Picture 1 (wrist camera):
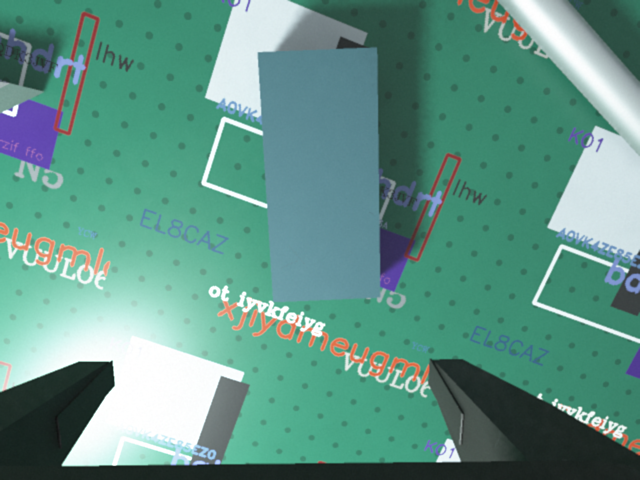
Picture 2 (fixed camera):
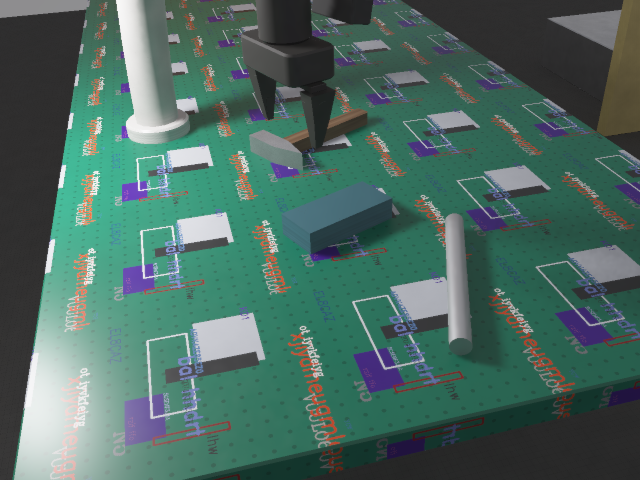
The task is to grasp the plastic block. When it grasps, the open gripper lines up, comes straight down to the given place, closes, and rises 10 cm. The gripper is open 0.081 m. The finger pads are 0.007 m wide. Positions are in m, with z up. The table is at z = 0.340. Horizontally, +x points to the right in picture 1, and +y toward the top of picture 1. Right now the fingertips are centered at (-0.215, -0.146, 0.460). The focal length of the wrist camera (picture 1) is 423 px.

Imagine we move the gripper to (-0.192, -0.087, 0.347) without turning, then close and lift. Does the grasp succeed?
Yes
